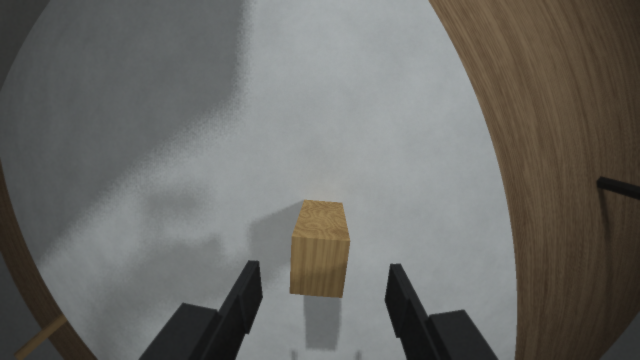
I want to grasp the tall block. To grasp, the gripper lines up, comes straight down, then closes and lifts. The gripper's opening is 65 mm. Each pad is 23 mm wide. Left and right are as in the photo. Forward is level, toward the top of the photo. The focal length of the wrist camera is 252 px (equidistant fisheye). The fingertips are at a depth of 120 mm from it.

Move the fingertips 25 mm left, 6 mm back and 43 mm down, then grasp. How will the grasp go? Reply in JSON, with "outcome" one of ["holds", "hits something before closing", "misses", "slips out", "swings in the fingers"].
{"outcome": "hits something before closing"}

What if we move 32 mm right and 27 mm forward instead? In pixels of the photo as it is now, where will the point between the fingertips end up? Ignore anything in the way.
(391, 235)

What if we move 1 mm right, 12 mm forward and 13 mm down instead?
(326, 251)

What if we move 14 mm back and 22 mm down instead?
(324, 282)
